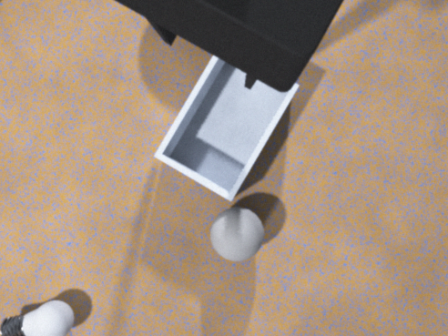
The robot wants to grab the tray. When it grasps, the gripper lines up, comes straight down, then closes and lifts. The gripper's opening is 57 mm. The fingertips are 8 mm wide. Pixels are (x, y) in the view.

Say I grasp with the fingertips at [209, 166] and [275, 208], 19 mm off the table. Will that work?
Yes
